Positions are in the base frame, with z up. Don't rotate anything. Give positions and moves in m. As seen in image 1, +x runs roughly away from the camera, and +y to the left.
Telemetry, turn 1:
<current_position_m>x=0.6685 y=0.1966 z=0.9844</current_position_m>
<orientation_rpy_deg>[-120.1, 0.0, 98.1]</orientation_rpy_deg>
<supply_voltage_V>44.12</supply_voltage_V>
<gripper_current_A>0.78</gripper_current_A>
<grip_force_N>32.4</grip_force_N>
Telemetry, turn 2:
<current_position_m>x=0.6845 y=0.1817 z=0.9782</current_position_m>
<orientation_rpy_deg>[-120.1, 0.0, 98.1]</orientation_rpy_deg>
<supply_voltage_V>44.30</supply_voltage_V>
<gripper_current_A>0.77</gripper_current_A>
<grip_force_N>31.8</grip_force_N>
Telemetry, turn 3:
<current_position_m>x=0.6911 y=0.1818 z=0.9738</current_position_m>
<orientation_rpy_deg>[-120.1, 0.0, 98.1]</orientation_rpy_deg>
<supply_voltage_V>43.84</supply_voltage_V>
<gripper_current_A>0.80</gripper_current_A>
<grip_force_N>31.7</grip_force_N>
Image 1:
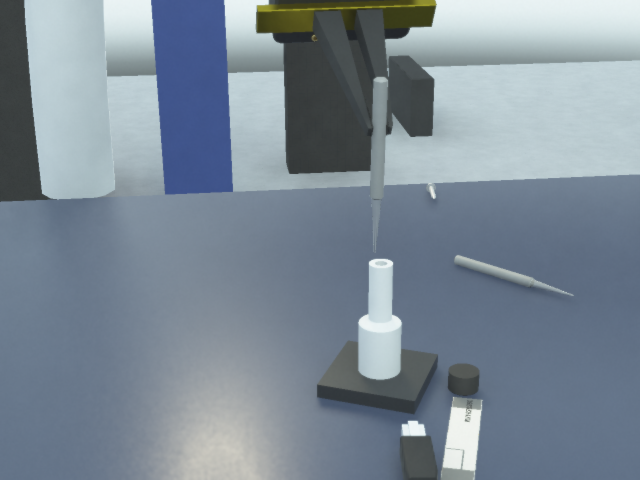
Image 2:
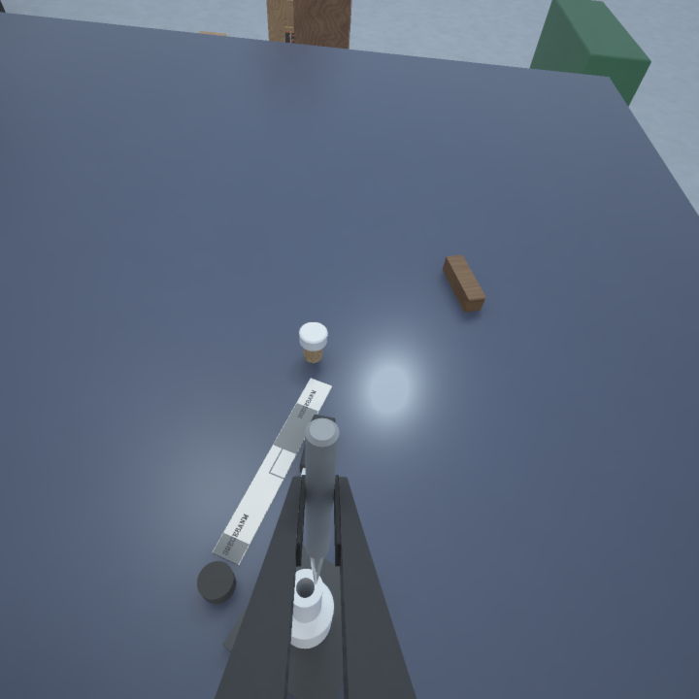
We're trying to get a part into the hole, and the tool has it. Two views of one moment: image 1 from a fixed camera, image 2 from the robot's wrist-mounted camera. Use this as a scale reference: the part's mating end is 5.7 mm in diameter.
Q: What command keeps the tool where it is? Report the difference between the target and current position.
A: x=0.0000 y=0.0000 z=0.0000
